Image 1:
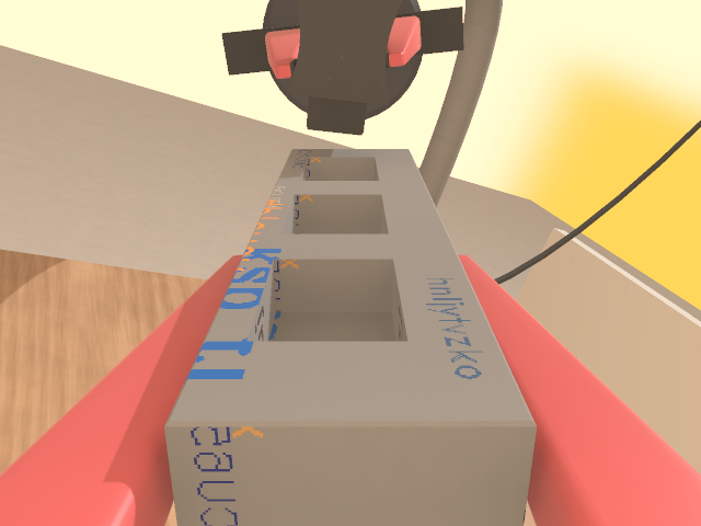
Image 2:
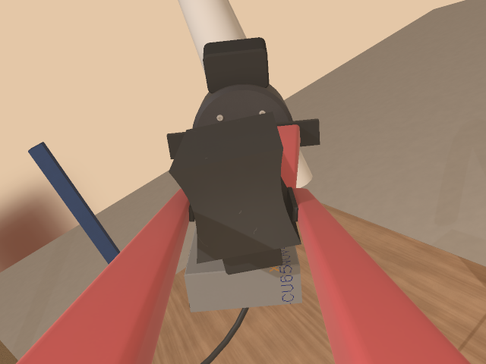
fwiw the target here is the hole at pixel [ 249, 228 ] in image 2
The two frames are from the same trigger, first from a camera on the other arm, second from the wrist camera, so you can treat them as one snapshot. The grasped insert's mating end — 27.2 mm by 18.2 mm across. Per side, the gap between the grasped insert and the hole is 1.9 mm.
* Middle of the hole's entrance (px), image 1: [339, 168]
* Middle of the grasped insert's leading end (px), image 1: [335, 127]
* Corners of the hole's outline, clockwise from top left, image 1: [306, 157], [374, 157], [379, 180], [298, 180]
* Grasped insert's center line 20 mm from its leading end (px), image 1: [341, 65]
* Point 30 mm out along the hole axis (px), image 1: [339, 62]
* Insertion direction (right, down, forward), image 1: [0.00, 0.93, 0.37]
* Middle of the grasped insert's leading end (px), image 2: [253, 248]
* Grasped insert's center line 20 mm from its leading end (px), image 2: [241, 196]
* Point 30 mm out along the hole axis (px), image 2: [241, 160]
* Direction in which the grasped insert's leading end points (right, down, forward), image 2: [0.21, 0.90, 0.38]
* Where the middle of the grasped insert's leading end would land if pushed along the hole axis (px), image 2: [255, 266]
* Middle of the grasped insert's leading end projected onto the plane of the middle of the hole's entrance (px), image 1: [335, 149]
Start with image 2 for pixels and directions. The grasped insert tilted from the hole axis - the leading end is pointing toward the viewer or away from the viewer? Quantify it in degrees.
Away, 2 deg
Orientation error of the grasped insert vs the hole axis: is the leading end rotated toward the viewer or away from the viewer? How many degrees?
Away, 2 deg
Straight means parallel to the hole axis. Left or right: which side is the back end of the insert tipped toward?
Left
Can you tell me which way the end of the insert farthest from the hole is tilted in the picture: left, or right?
Left
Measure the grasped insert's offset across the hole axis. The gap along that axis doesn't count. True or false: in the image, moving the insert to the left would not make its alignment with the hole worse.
True
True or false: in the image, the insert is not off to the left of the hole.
True
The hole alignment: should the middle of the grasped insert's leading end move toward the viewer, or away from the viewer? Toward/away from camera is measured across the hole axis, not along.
Away
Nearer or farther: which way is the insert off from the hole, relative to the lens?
Nearer
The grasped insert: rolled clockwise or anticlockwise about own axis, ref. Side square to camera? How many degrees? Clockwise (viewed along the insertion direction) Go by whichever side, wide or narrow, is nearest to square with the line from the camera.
Clockwise, 5 deg
